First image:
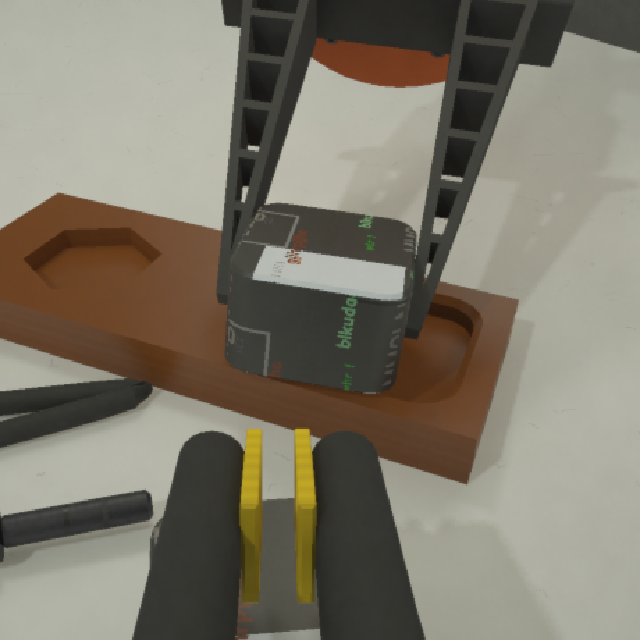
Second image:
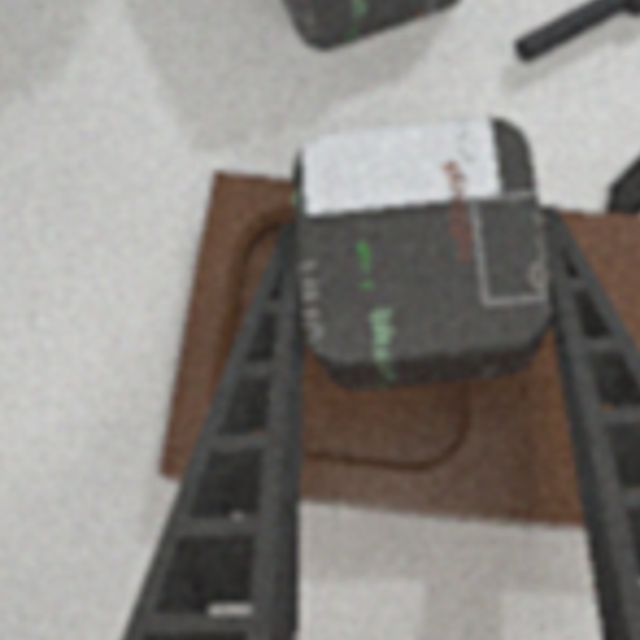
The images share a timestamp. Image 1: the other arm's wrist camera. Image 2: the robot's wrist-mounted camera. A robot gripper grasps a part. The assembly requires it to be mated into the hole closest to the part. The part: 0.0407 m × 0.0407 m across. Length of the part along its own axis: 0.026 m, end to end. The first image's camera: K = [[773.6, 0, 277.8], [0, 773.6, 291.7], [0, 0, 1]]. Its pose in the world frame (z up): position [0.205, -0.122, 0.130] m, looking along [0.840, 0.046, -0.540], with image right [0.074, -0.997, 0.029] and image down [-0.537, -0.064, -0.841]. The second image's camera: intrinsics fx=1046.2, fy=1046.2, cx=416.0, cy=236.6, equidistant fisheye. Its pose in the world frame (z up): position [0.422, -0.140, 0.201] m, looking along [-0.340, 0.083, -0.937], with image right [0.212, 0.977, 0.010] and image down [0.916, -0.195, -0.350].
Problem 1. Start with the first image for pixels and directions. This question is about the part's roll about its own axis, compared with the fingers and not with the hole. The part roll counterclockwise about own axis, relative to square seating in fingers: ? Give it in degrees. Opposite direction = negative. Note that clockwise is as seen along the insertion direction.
2
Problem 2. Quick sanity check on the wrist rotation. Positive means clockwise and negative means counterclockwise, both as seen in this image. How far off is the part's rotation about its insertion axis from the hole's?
-12°
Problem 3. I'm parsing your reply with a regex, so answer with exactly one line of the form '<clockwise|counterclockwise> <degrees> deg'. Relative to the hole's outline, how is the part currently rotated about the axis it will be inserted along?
counterclockwise 12 deg
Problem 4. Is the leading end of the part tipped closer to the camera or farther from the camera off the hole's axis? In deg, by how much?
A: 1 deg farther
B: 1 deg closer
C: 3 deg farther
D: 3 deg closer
D
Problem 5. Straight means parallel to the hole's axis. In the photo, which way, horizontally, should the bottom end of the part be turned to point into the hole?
Right
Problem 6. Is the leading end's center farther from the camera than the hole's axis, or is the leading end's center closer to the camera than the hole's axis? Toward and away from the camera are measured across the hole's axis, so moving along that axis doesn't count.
Closer
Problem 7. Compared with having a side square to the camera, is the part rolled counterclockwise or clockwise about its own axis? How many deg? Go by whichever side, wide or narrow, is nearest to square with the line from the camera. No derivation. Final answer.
Clockwise, 4 deg
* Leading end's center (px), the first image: [317, 337]
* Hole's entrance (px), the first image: [378, 330]
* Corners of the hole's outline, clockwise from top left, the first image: [326, 270], [480, 307], [444, 406], [264, 355]
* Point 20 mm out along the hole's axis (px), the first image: [386, 263]
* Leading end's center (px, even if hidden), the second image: [423, 278]
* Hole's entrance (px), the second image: [348, 333]
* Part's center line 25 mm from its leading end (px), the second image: [420, 238]
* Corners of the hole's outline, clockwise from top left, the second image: [250, 209], [479, 235], [455, 466], [212, 435]
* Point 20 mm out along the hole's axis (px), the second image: [342, 302]
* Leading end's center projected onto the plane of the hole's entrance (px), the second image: [423, 281]
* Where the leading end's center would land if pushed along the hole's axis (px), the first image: [316, 342]
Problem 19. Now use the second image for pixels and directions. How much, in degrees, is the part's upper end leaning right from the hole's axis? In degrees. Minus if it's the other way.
-2
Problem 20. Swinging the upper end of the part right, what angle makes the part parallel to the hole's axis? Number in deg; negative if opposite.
2
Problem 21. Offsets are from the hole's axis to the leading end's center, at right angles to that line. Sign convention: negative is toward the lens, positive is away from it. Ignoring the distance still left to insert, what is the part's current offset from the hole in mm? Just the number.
9.4
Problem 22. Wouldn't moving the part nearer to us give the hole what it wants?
Yes
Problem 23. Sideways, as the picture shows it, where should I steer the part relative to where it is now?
Further left
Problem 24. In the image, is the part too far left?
No
